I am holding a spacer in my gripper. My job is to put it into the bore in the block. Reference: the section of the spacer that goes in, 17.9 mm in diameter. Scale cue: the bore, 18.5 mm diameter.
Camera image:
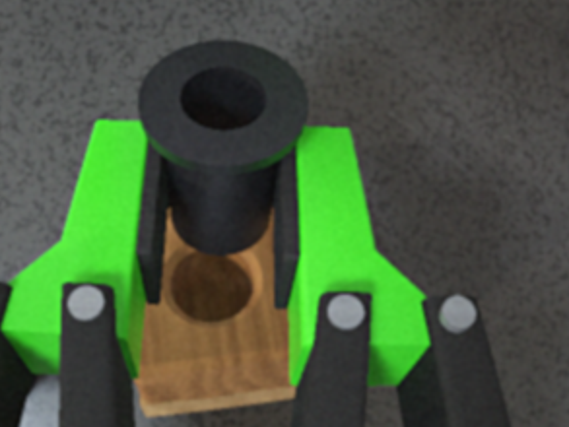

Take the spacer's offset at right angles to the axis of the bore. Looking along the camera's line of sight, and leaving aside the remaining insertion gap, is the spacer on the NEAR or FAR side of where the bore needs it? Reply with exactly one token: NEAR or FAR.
NEAR

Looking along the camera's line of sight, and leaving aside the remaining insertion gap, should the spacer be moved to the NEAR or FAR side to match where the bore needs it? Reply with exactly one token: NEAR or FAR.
FAR

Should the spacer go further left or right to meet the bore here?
left

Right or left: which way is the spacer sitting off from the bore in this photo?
right

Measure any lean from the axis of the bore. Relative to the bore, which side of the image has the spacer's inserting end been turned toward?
Left

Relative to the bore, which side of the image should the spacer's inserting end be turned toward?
Right
